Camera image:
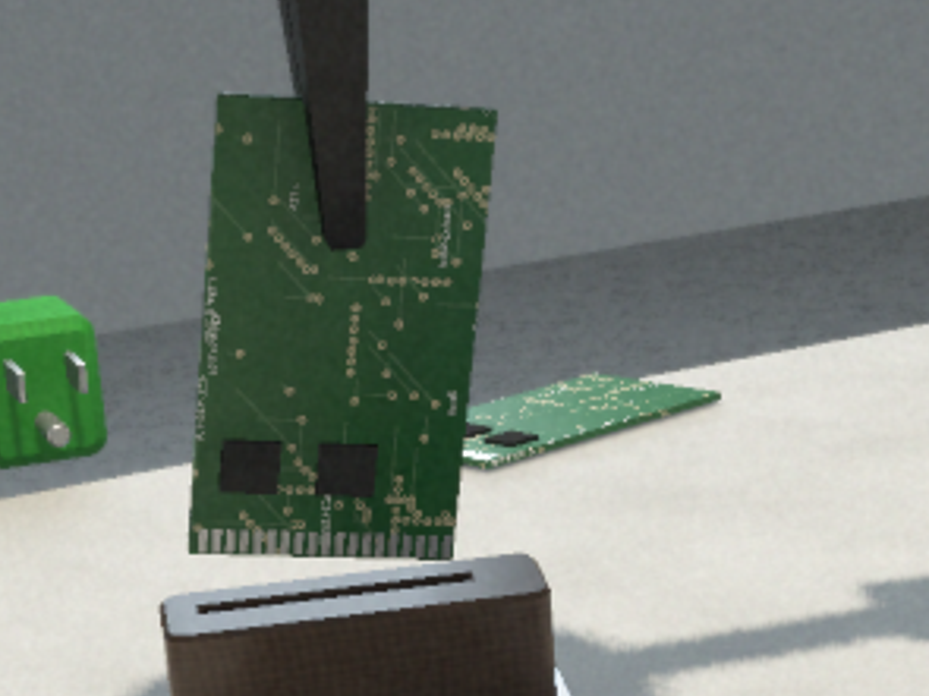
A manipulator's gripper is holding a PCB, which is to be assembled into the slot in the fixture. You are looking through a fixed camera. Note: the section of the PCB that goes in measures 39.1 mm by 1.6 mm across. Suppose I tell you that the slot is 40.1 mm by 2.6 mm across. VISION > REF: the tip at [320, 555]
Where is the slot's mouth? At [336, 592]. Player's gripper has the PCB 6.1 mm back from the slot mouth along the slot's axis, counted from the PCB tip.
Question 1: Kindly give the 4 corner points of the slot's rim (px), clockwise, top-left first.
[199, 606], [468, 573], [471, 579], [200, 612]
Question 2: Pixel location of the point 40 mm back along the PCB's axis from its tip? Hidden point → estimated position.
[342, 292]
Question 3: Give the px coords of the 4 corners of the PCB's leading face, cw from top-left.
[187, 550], [449, 557], [451, 561], [188, 554]
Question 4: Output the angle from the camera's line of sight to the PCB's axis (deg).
69 deg
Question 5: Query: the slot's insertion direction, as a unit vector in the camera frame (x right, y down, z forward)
[0.06, 0.91, 0.40]
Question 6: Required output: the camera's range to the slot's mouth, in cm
43.9 cm
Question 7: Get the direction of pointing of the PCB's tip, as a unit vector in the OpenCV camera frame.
[-0.11, 0.92, 0.37]
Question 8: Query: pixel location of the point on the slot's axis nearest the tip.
[332, 554]
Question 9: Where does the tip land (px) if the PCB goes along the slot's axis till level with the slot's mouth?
[324, 594]
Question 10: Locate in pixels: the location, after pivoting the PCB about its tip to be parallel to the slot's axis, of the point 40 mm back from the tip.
[296, 293]
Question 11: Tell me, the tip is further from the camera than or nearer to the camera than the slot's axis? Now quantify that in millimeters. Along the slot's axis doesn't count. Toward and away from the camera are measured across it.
nearer, 0.2 mm
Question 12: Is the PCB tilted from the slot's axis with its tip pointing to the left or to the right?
left
